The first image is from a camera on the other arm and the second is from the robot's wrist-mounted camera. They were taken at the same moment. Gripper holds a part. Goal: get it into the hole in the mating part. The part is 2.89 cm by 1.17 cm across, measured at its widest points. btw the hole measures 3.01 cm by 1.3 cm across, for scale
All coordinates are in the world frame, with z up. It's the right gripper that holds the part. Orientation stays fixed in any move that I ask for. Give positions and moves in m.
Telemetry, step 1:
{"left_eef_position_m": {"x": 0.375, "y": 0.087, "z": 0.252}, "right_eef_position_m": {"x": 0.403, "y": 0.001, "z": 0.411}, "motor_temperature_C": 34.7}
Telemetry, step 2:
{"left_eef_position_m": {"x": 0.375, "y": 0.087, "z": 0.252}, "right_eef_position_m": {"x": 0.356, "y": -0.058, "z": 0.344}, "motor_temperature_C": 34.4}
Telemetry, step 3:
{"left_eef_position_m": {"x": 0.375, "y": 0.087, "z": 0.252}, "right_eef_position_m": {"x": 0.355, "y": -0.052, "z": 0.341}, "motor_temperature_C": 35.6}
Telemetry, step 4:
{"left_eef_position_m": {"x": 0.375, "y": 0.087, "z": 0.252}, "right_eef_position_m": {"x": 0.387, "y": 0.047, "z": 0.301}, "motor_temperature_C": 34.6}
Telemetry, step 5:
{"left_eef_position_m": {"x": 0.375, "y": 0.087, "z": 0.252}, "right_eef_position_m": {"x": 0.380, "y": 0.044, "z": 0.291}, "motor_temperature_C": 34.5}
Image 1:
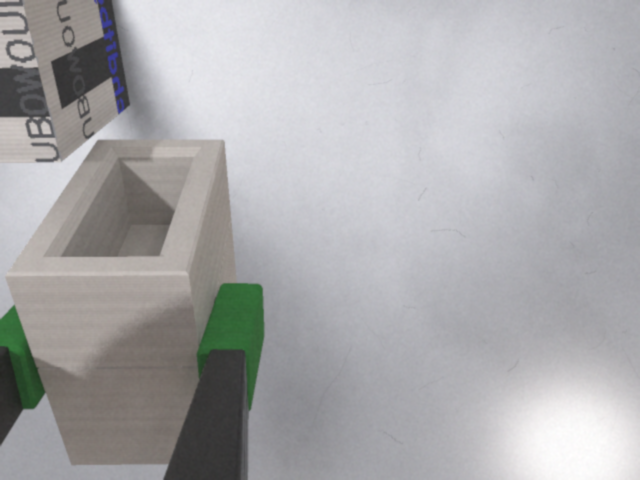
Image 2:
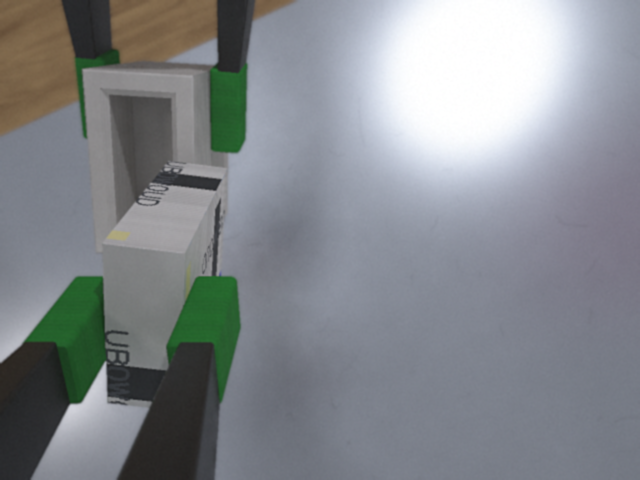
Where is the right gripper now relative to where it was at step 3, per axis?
{"x": 0.025, "y": 0.096, "z": -0.050}
